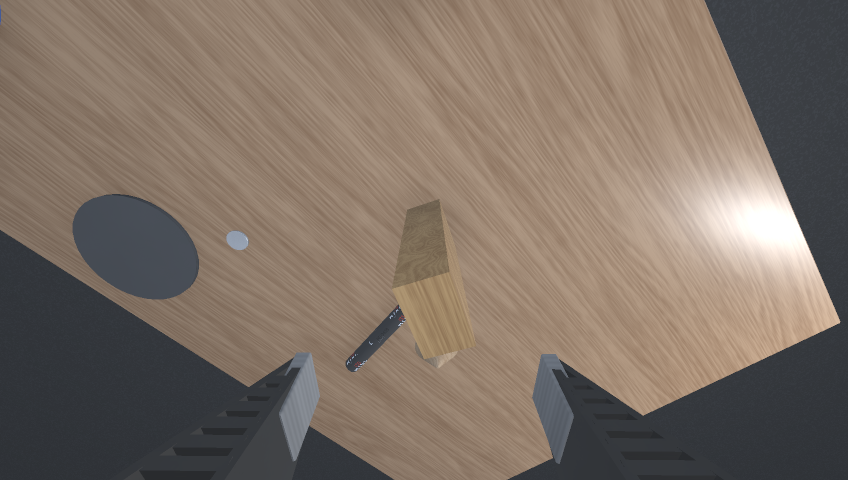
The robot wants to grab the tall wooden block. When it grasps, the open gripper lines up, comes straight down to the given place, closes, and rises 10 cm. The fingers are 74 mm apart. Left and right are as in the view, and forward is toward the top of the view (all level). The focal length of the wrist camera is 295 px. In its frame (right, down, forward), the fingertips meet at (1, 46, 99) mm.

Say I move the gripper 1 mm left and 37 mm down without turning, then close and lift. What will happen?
The fingers miss it, and close on air.
